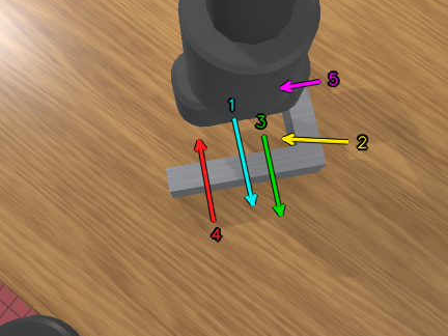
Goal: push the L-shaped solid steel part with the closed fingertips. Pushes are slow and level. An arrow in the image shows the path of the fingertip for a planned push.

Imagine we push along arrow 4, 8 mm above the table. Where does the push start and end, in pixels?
From [213, 220] to [199, 141]

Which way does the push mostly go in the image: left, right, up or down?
up

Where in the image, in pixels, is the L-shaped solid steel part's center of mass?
[265, 138]

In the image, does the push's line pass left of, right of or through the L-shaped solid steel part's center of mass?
Left of it

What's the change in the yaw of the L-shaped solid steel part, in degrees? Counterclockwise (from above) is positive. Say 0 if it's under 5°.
-30
